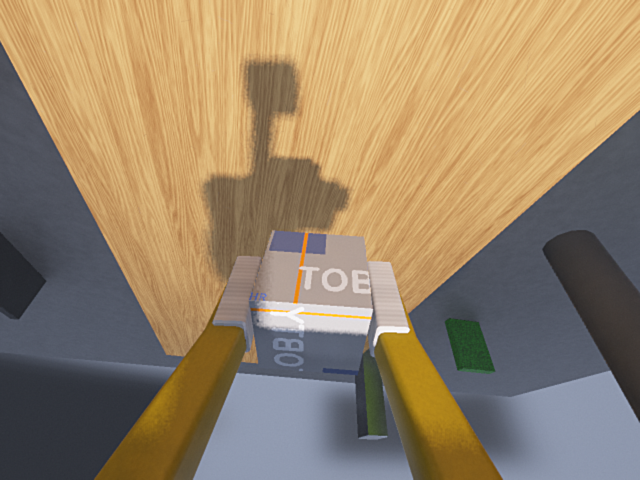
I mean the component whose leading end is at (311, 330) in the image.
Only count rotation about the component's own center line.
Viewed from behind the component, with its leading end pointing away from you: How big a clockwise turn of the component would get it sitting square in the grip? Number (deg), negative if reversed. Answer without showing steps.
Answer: -3
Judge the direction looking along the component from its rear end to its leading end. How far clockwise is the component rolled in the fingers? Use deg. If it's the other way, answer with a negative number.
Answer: +3
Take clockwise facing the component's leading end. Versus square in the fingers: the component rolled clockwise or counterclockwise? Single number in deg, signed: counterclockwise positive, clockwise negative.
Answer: +3
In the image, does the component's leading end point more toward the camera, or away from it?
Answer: away
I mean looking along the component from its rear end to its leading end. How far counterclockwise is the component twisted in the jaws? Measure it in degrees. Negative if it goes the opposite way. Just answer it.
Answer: -3
